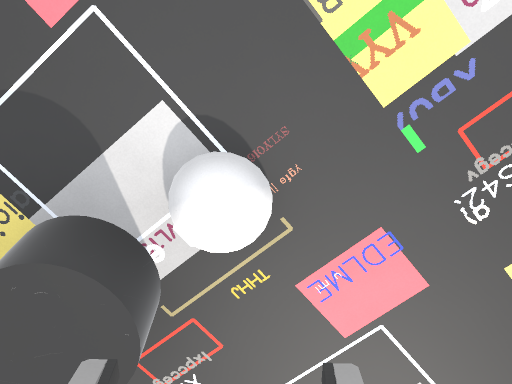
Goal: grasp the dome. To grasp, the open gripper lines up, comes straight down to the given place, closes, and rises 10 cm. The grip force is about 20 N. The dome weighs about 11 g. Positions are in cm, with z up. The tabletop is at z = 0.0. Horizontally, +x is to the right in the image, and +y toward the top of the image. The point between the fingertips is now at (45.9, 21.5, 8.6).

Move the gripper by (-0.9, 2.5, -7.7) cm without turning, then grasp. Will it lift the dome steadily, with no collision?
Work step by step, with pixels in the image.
Open fingertips: (145, 162) and (278, 164)
Their height above the table: 0.9 cm
Way in: clear.
The fingers overlap it by 0.4 cm from their tips.
They meet a corner or a slope.
That's too steep for friction to hold.
Answer: No.

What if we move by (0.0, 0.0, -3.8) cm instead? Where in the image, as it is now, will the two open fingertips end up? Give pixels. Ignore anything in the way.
(152, 280) and (309, 282)

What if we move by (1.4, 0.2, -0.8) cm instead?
(183, 339) and (376, 343)

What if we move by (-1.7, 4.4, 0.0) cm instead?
(12, 200) and (248, 203)

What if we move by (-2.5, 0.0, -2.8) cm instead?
(63, 296) and (228, 298)
